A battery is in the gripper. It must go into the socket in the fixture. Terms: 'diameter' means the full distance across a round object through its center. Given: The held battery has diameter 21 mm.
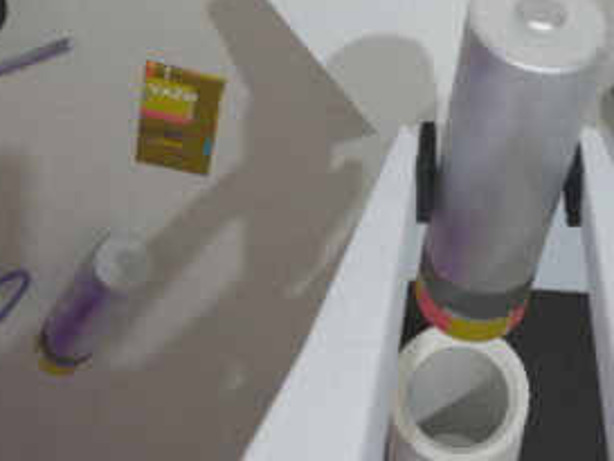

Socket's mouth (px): (458, 390)
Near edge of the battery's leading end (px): (465, 342)
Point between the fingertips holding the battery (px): (499, 149)
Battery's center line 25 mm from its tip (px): (491, 208)
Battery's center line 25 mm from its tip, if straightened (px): (479, 208)
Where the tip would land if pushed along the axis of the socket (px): (459, 389)
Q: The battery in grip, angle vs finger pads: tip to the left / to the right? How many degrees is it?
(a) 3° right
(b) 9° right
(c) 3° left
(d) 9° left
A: d
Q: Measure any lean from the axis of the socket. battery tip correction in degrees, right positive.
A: 5
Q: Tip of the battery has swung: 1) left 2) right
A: 1
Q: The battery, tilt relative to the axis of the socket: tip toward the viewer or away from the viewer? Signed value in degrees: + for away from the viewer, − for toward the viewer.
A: -1
